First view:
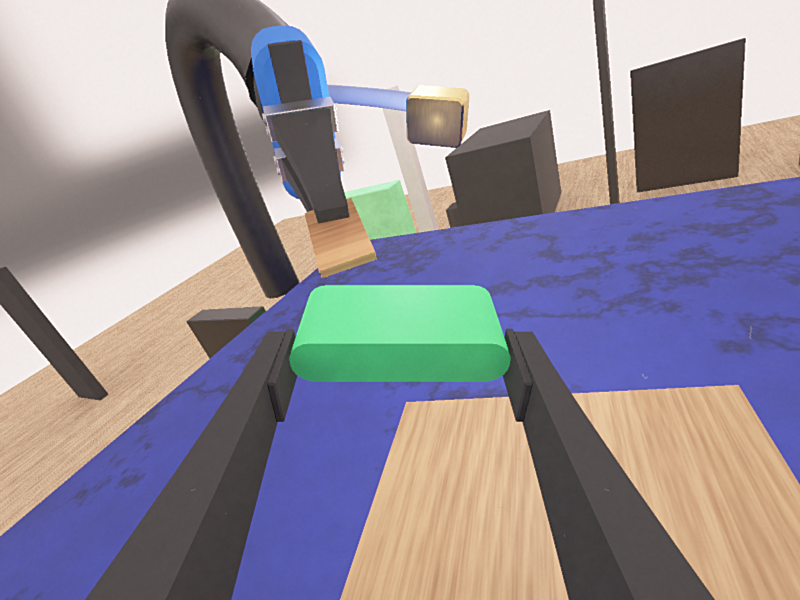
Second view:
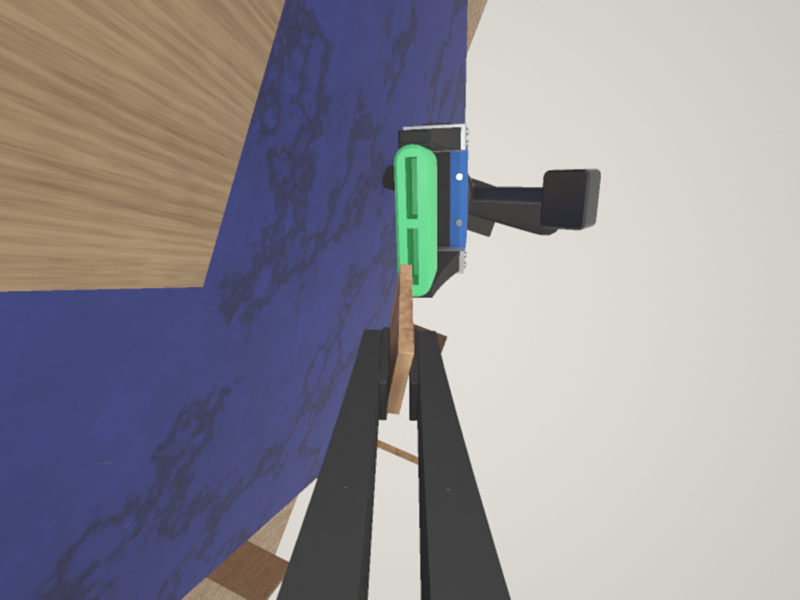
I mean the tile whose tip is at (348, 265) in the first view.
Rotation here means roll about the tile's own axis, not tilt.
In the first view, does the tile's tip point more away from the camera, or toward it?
toward
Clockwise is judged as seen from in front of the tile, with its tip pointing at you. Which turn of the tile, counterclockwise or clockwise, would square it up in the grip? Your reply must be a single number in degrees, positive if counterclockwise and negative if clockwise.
-8
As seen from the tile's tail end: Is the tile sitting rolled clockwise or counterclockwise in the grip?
clockwise
